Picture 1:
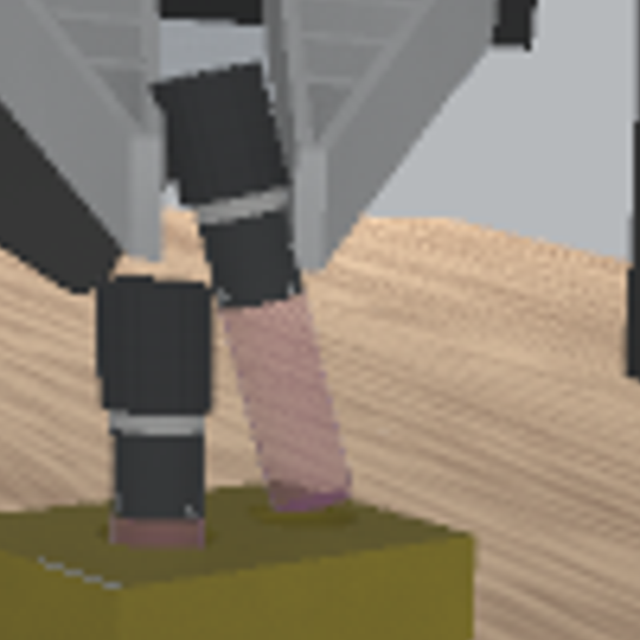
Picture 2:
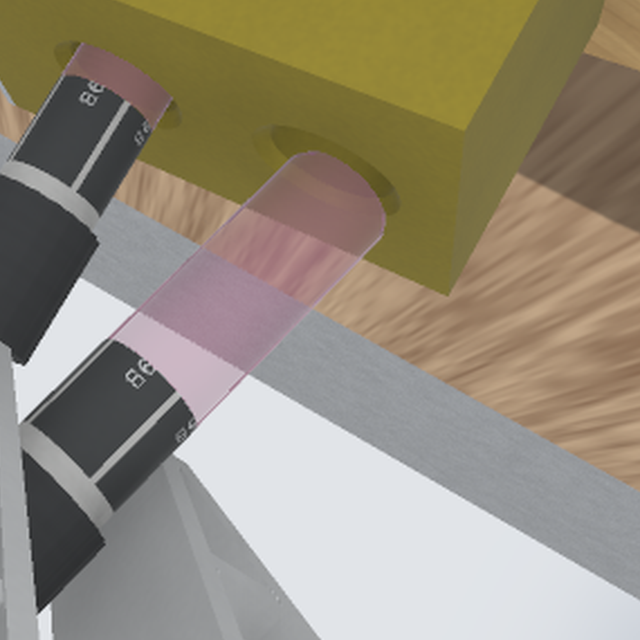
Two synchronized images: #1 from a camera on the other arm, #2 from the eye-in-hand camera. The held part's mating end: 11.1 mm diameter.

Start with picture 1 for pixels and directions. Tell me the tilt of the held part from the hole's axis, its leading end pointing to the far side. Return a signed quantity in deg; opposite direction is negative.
0
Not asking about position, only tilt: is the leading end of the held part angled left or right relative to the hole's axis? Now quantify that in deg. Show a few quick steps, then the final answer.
Leading end at [313, 501]
50 mm back along its center line: [211, 99]
If it were straight, that would be at [320, 93]
The difference has a component of 109.1 px left
At about 8.32 px/mm, that's 109.1 / 8.32 = 13.1 mm
Its tail end leans asin(13.1 / 50) = 15° that way, so its leading end points right
Answer: right, 15°
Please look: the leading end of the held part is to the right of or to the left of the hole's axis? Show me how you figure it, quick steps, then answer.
Leading end at [313, 501], hole at [302, 515]
Gap along the axis ≈ 1.5 mm
Pushed straight in, it lands at [313, 512]
Its miss has a component of 11.4 px right
Scale that way ≈ 7.69 px/mm
Offset = 11.4 / 7.69 = 1.5 mm
Answer: right
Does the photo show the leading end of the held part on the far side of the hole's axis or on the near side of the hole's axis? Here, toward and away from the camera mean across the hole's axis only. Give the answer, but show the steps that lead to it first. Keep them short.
Picture 1: leading end at [313, 501], hole at [302, 515]
Picture 2: leading end at [340, 192], hole at [324, 171]
Let g be the gap along the axis, d the offset away from picture 1's camera, and s the offset to the right in picture 1
s ≈ 1.5 mm
In picture 1 it looks 1.8 mm out along the axis: 0.98 g + 0.21 d = 1.8
In picture 2 it looks 1.0 mm out along the axis: 0.94 g - 0.31 d + 0.16 s = 1.0
Solving: g = 1.4 mm, d = 1.9 mm
Answer: far side
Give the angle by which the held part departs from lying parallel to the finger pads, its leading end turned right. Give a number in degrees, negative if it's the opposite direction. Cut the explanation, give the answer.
15
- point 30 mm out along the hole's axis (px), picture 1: [305, 276]
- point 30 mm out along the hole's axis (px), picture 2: [166, 444]
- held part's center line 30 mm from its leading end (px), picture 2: [118, 415]
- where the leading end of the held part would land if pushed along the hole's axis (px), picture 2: [348, 179]
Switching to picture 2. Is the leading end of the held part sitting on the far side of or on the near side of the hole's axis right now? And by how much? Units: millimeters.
near side, 1.1 mm
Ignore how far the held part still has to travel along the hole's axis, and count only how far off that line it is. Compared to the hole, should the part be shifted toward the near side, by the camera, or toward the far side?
Toward the far side, 1.1 mm.
